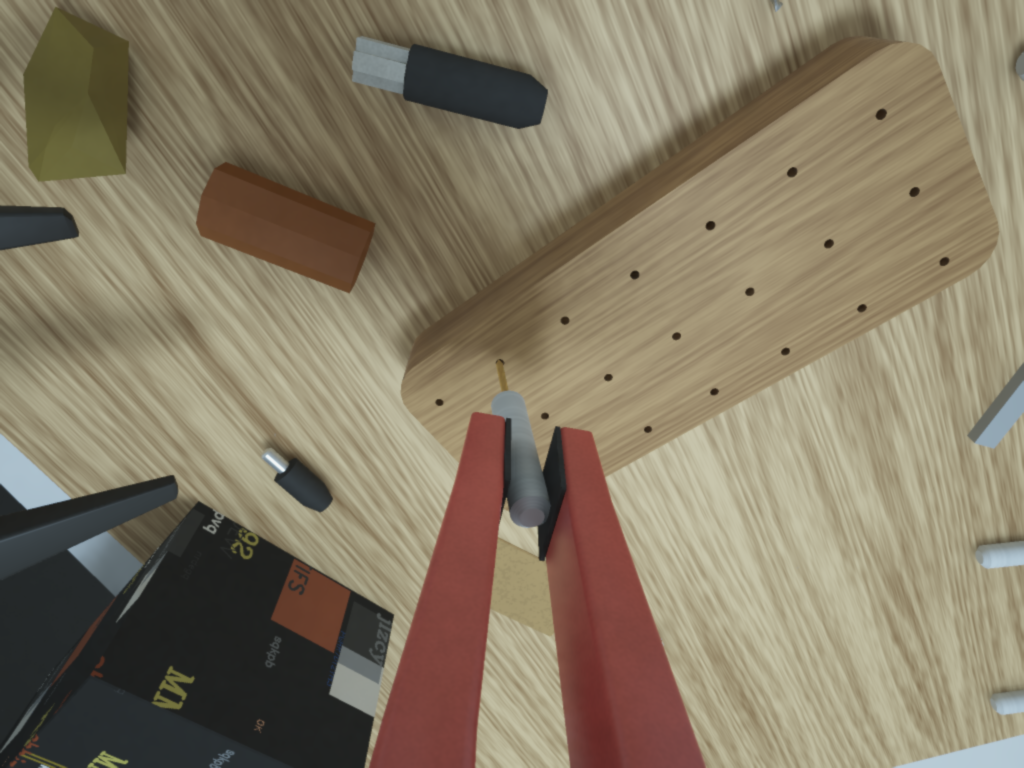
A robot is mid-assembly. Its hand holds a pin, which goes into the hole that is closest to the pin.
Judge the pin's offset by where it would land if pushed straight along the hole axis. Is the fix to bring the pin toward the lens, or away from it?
Away from the lens, 2.1 mm.
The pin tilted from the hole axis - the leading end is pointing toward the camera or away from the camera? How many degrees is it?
1 deg toward
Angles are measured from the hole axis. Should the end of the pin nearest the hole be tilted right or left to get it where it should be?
right
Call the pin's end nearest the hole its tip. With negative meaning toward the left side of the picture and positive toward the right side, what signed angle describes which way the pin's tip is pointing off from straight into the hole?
-7°
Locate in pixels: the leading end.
[498, 359]
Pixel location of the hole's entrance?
[499, 363]
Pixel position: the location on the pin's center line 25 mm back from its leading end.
[507, 401]
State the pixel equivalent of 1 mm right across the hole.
3.0
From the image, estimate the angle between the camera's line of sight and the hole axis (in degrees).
28
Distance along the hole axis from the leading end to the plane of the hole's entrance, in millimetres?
1.9 mm
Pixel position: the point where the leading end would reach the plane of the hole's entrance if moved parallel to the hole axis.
[498, 357]
